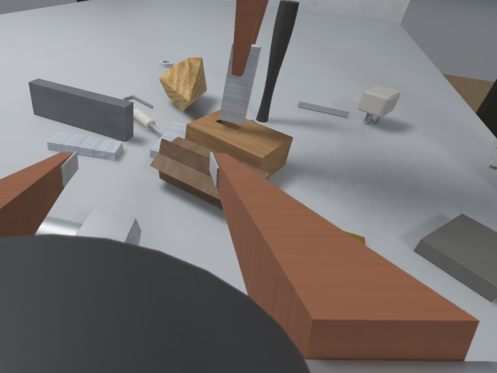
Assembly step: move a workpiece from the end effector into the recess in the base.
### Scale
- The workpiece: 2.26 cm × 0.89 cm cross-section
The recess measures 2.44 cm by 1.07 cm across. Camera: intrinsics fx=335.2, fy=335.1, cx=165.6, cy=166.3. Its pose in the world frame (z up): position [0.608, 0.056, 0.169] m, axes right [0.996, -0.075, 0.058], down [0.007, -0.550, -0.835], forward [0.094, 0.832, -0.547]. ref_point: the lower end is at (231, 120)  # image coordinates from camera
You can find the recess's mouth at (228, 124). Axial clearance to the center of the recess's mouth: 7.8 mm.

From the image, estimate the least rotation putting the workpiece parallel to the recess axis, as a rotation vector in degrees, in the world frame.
[2, -2, 0]
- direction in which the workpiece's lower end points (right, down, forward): [-0.08, 0.85, 0.52]

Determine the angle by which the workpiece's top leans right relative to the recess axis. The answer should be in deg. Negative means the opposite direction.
1

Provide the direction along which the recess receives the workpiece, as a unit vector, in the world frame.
[0.00, 0.00, -1.00]
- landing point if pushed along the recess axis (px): (230, 128)

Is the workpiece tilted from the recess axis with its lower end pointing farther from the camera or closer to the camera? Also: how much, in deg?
2° closer
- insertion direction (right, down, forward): [-0.06, 0.84, 0.55]
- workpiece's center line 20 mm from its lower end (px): (235, 100)
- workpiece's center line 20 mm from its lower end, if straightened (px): (235, 100)

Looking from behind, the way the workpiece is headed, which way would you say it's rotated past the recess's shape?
Counterclockwise.

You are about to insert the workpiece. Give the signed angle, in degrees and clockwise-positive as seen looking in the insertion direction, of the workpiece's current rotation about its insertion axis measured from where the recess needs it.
-21°
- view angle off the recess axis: 65°

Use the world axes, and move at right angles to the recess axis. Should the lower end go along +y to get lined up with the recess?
yes

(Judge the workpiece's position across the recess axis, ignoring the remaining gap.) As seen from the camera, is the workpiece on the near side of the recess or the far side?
near

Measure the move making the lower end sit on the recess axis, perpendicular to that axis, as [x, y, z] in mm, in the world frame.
[0.2, 9.2, 0.0]

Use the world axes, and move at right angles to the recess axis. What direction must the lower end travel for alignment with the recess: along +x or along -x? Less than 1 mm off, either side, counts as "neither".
neither
